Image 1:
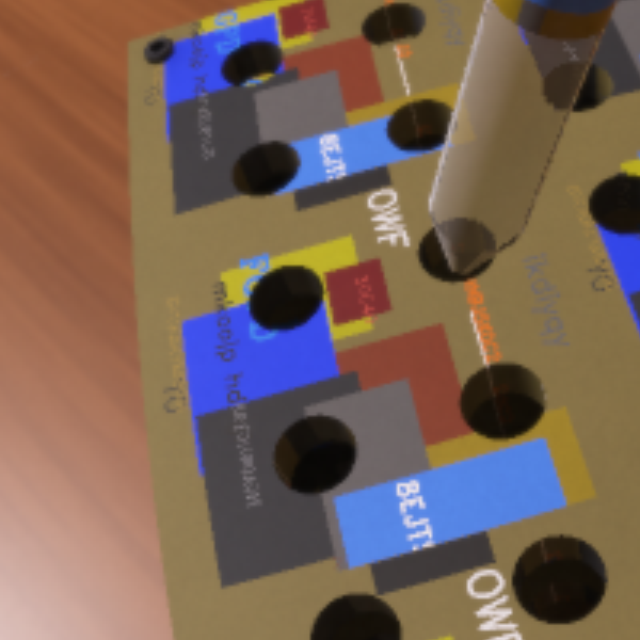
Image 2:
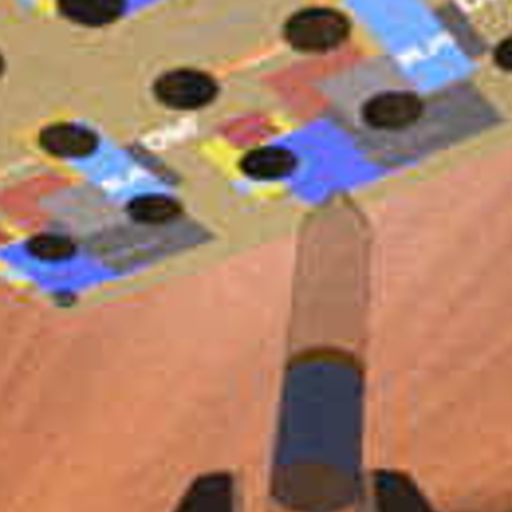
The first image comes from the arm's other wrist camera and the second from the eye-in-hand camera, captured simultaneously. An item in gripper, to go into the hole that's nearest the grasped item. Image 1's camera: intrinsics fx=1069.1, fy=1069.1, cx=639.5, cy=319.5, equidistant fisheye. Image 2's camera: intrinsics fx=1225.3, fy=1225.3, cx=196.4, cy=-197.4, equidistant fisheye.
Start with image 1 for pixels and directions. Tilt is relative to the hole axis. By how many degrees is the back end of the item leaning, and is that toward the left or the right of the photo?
19°, toward the right.
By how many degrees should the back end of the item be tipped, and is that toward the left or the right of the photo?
19°, toward the left.
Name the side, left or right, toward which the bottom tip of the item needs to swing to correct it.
right
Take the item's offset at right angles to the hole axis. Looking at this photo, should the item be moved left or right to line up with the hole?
It should be moved right.
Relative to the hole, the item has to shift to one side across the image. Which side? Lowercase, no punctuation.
right
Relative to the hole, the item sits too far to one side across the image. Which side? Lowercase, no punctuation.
left
